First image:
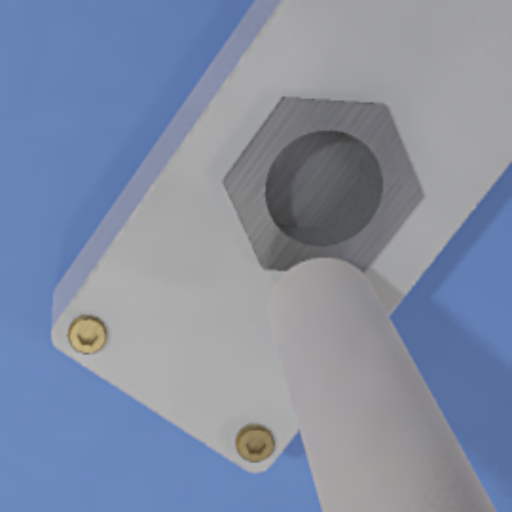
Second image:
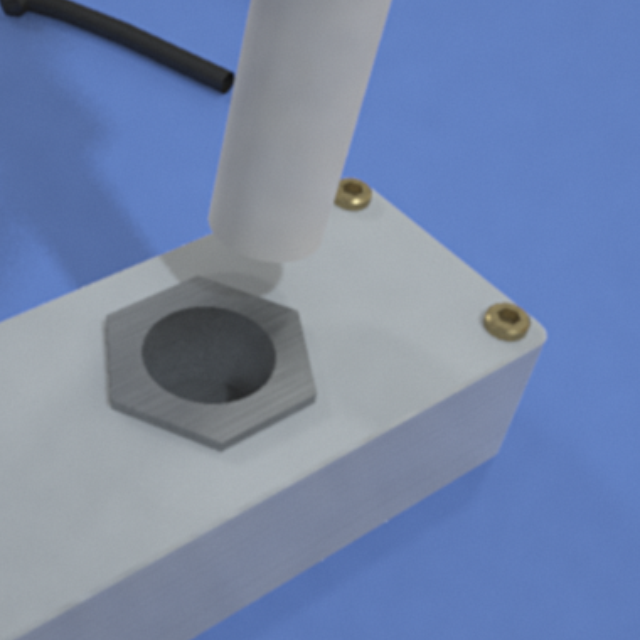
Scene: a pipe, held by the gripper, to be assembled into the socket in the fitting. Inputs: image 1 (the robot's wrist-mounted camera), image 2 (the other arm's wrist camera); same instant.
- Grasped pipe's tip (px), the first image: (321,307)
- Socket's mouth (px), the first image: (323,189)
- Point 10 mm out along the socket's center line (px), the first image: (337,199)
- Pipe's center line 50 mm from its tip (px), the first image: (383,458)
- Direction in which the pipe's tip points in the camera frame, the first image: [0.10, -0.36, 0.93]
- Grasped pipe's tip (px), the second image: (265,226)
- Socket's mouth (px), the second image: (209,353)
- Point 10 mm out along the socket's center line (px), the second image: (214,302)
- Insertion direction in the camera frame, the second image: [-0.05, 0.67, 0.74]
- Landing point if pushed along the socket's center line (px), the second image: (257,281)
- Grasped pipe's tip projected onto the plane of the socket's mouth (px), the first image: (307,291)
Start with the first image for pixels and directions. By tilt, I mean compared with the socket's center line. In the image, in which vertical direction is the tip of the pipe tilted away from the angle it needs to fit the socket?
Up
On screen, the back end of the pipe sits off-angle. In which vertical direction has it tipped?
Down
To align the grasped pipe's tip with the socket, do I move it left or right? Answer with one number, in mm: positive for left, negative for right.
-1
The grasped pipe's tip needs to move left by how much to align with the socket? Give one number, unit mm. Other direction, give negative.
-1
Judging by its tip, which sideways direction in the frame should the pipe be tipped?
Left
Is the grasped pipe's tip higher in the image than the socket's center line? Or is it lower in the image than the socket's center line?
Lower
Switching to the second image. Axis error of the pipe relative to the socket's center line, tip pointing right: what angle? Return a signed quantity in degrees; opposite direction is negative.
-4.7
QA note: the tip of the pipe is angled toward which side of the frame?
Left
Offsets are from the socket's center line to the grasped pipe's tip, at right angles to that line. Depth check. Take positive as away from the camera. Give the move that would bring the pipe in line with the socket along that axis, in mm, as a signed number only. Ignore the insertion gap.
-16
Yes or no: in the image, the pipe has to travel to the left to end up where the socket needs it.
Yes
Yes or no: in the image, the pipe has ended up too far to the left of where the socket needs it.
No
